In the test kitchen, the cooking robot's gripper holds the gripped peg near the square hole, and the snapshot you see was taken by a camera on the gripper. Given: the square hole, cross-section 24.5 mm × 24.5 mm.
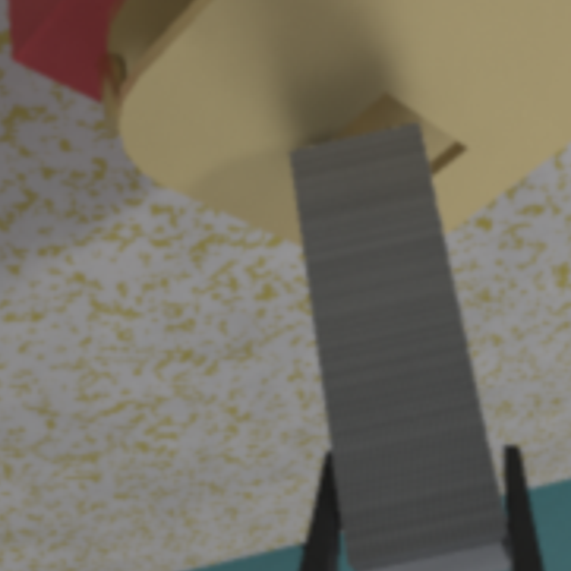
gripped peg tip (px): x=366, y=170
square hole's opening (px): x=382, y=160
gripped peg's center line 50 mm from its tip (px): x=412, y=422
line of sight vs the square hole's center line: 49 degrees
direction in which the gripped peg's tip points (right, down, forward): [-0.19, -0.90, 0.40]
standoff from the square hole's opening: 6.3 mm
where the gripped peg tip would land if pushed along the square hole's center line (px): x=358, y=144
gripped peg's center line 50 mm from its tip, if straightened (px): x=438, y=406
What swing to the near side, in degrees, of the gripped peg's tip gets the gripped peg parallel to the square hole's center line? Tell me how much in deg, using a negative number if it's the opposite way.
-4
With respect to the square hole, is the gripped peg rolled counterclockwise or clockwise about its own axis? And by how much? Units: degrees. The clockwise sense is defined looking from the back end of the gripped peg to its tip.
clockwise, 31 degrees
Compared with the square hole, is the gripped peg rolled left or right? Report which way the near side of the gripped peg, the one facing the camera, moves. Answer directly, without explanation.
right
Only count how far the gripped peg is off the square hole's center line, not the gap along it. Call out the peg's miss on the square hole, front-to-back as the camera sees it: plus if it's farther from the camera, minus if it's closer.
-6.1 mm
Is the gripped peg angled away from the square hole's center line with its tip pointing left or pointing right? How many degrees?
right, 6 degrees
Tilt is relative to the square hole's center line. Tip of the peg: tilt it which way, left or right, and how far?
6° to the left
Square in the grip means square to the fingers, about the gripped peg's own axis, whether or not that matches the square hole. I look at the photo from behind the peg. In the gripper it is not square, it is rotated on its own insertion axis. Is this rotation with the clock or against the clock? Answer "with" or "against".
against
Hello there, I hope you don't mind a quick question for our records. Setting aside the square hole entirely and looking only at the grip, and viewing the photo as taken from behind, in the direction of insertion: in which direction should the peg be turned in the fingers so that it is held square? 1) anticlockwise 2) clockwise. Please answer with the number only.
2
